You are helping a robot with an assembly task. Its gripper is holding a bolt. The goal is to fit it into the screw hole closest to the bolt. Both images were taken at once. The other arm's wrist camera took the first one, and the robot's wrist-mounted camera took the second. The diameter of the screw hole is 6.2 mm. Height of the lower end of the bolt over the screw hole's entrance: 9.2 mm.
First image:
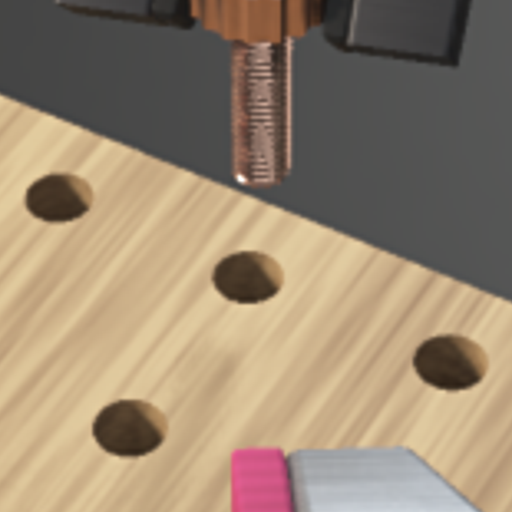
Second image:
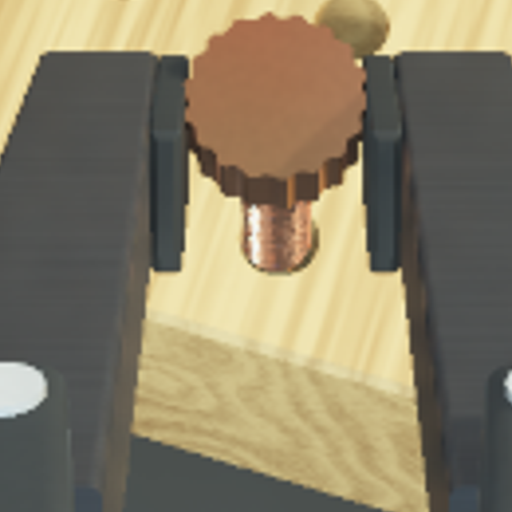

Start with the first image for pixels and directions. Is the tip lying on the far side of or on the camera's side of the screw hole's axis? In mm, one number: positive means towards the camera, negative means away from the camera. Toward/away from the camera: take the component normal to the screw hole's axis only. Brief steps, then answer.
The first image: tip at (260, 168), screw hole at (248, 277)
The second image: tip at (276, 241), screw hole at (279, 238)
Let g be the gap along the axis, d the offset away from the first image's camera, and s the offset to the right in the first image
s ≈ 1.1 mm
In the first image it looks 9.2 mm out along the axis: 0.68 g + 0.73 d = 9.2
In the second image it looks -0.2 mm out along the axis: 0.39 g - 0.9 d - 0.21 s = -0.2
Solving: g = 9.3 mm, d = 4.0 mm
So: -4.0
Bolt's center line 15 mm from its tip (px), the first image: (260, 36)
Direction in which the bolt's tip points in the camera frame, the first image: [0.06, 0.71, 0.70]
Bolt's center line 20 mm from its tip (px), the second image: (275, 122)
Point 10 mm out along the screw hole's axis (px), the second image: (279, 184)
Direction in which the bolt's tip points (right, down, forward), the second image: [0.00, 0.50, 0.86]
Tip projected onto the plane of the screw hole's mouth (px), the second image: (276, 289)
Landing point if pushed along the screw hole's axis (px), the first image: (261, 242)
